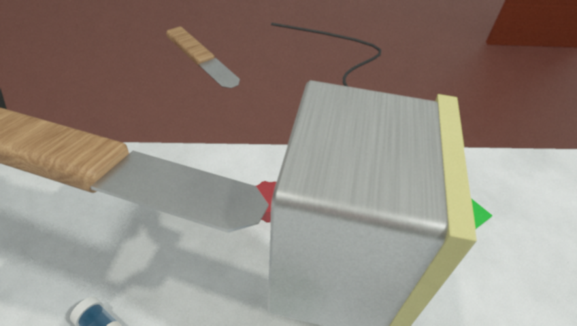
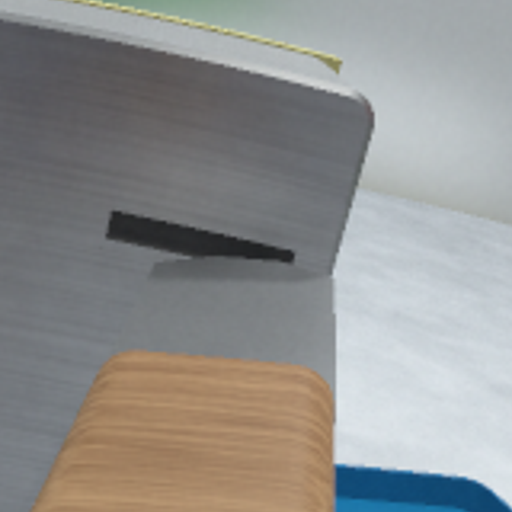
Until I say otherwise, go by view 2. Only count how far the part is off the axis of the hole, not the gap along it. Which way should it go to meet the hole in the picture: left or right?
Left
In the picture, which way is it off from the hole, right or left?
right
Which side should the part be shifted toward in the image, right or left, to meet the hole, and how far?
Left, 6 mm
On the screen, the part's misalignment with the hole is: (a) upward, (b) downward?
(b) downward
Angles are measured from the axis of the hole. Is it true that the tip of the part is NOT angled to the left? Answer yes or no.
yes
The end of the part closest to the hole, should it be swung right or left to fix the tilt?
It should be swung left.
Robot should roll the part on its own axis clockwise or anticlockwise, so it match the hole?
clockwise
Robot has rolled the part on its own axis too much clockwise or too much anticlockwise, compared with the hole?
anticlockwise
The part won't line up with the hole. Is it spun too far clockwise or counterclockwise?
It's spun 10° too far counterclockwise.
